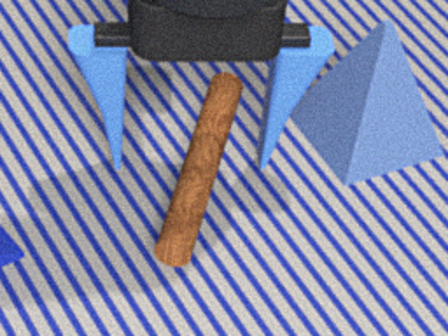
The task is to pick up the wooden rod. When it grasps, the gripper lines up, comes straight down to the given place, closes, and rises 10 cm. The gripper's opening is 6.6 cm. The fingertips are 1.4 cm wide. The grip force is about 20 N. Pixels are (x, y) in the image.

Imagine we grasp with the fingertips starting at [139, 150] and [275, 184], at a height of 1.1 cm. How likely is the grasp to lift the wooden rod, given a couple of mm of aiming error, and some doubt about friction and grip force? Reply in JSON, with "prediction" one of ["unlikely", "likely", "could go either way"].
{"prediction": "could go either way"}
